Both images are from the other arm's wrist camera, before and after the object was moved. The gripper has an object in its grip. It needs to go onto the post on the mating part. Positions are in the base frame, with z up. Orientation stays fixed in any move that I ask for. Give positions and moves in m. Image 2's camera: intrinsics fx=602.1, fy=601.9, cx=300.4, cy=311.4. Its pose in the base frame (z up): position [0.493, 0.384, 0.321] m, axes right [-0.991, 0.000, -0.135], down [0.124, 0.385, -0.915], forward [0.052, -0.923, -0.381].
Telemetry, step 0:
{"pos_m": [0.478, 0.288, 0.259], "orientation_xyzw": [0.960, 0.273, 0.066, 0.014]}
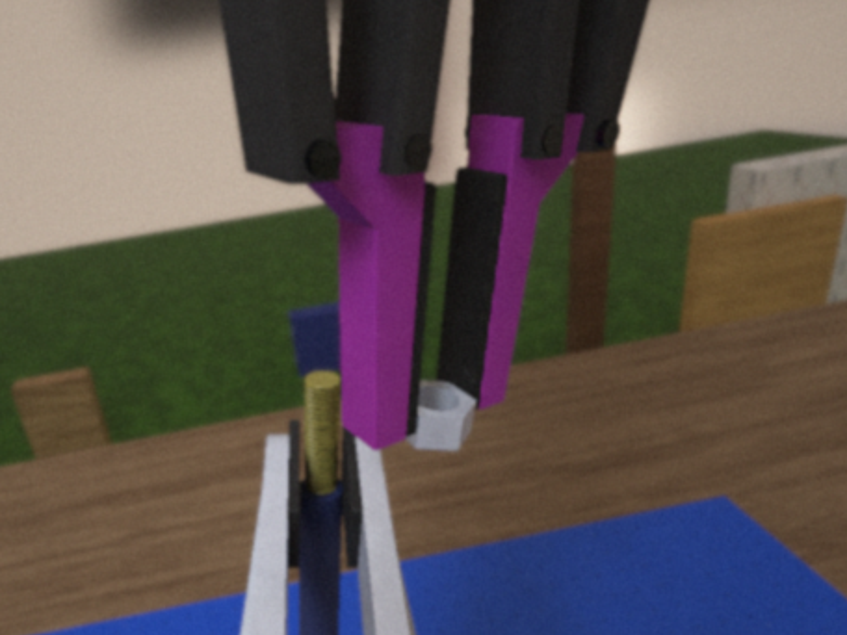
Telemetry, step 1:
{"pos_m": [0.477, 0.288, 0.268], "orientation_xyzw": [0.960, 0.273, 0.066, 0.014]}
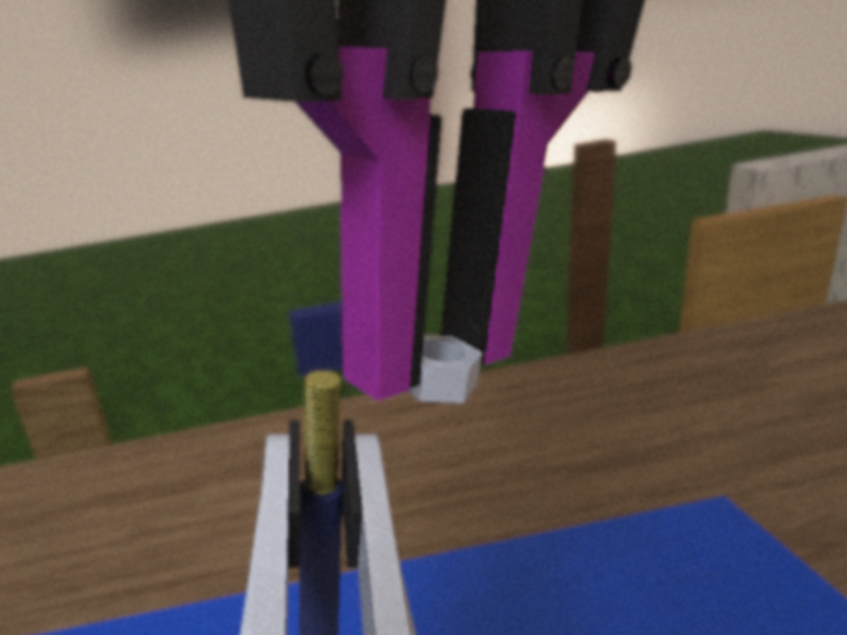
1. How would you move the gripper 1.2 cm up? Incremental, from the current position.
[0.000, 0.000, 0.012]
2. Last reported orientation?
[0.960, 0.273, 0.066, 0.014]
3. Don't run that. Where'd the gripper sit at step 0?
[0.478, 0.288, 0.259]
